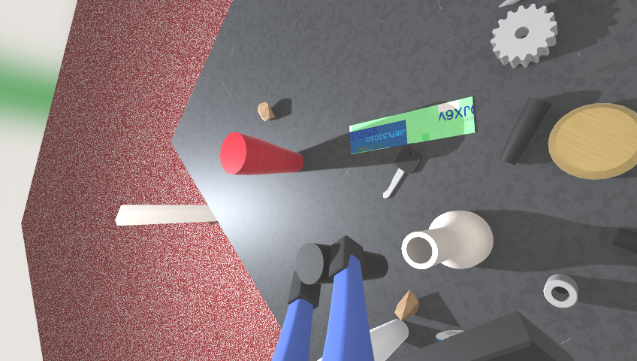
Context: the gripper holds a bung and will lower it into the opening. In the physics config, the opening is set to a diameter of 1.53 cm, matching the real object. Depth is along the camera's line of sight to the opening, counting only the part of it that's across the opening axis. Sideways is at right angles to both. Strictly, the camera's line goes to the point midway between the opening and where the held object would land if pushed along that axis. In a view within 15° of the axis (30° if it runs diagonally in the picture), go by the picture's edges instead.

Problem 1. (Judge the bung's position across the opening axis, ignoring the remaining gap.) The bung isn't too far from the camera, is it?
Yes, it is.
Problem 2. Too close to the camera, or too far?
Too far.
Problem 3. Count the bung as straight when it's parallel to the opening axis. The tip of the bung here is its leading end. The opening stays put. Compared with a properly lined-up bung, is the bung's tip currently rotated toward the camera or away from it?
The tip is rotated 4° toward the camera.
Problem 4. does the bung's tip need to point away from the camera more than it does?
yes
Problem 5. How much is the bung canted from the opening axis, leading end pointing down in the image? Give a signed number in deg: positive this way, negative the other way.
11
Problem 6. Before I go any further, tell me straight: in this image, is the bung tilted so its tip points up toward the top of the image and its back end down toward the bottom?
No
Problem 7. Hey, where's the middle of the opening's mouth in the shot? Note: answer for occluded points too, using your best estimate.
[419, 250]
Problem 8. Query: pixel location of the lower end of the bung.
[377, 266]
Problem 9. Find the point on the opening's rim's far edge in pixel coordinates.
[407, 253]
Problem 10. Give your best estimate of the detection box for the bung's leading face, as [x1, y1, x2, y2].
[368, 253, 388, 278]
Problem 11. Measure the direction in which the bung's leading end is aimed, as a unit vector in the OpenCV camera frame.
[0.72, 0.19, 0.67]
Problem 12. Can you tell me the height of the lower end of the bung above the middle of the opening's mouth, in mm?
45.2 mm
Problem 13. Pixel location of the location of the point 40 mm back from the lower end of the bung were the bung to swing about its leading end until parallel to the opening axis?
[327, 281]
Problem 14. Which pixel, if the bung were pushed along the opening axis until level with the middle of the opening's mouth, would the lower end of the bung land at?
[415, 254]
